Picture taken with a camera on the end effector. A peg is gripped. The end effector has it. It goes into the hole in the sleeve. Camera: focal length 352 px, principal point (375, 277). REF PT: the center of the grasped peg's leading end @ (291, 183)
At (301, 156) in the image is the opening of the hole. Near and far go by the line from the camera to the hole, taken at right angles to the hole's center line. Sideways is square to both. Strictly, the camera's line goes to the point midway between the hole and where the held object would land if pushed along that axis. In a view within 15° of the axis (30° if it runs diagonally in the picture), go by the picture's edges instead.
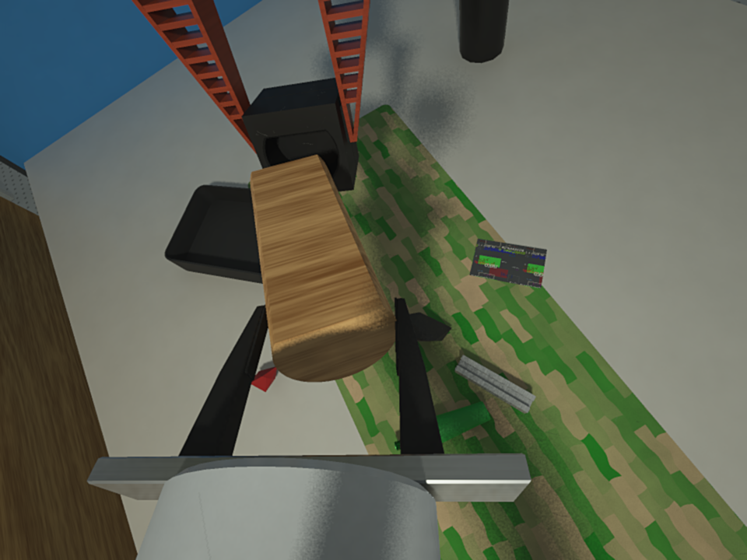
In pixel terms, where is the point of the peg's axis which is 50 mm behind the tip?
(307, 239)

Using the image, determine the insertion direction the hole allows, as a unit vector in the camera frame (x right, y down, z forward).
[0.04, -0.71, 0.70]

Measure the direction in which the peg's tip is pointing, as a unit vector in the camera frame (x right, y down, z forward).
[-0.30, -0.67, 0.67]

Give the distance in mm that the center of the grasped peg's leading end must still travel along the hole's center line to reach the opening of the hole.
24.3 mm

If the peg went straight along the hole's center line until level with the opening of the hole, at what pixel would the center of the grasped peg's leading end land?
(300, 161)

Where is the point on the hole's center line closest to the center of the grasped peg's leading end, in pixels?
(292, 177)

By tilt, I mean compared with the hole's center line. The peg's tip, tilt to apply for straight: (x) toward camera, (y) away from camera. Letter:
x

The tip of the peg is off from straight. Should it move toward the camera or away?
toward

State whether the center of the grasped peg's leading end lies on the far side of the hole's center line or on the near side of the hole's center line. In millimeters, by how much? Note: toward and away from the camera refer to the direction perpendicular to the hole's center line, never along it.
Far side, 3.7 mm

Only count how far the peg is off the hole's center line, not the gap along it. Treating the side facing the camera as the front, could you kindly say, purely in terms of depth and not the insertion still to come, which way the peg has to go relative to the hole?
Toward the front

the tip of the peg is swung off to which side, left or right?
left

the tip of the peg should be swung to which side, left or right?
right

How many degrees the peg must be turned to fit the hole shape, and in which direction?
2° counterclockwise

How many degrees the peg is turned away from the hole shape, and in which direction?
2° clockwise

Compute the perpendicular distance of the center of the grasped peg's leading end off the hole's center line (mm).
3.7 mm
